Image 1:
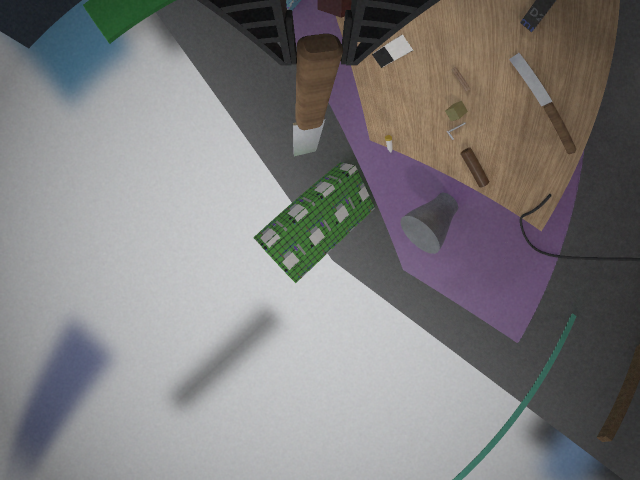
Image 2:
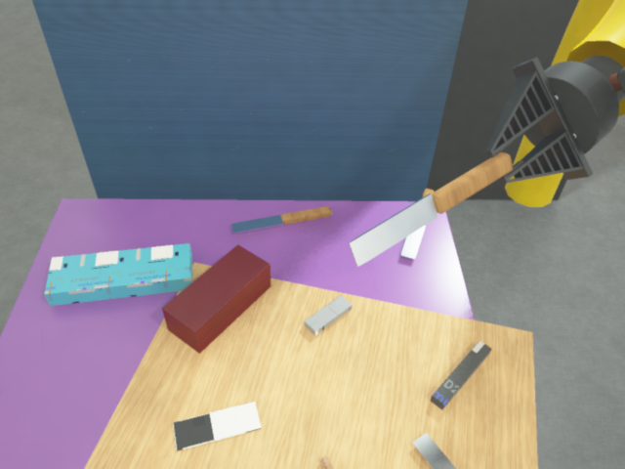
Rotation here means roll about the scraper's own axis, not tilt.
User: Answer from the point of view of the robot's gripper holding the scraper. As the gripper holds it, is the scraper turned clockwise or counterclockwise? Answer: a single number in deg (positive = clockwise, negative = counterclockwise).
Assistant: -15
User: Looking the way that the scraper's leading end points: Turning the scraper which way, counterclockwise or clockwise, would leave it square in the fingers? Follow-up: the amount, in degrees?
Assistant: Clockwise, 15°
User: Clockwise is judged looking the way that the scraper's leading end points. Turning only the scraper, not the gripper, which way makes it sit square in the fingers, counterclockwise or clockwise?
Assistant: Clockwise
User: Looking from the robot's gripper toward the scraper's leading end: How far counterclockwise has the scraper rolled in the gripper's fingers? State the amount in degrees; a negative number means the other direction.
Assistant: 15
